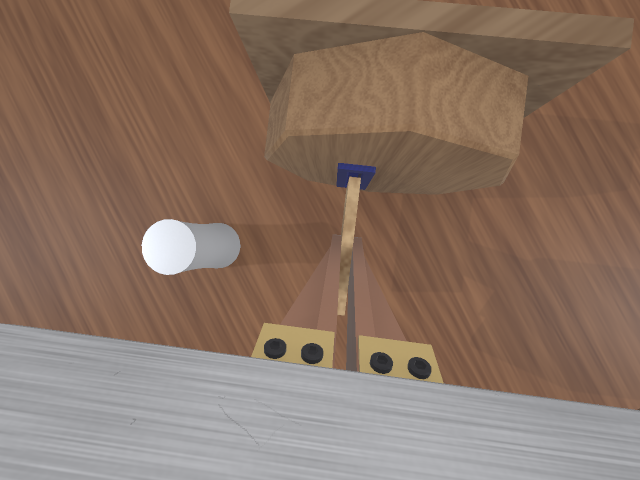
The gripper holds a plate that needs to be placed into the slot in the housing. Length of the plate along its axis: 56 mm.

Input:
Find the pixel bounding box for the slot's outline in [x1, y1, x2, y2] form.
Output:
[345, 172, 362, 187]

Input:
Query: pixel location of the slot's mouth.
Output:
(353, 180)

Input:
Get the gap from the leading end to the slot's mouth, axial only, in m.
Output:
0.001

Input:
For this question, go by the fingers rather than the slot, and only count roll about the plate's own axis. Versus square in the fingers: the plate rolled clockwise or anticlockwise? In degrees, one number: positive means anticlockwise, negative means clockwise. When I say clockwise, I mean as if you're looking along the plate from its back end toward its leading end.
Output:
0

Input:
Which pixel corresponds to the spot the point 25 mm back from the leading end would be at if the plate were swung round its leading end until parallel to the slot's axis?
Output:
(346, 238)

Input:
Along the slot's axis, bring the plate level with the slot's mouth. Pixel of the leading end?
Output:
(353, 180)

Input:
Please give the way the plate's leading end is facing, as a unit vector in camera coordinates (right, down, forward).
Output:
[0.12, -0.99, 0.00]

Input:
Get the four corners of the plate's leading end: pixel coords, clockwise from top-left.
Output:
(349, 176), (361, 177), (355, 190), (346, 189)

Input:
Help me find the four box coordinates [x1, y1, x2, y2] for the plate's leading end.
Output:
[346, 176, 361, 190]

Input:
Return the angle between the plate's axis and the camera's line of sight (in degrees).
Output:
79
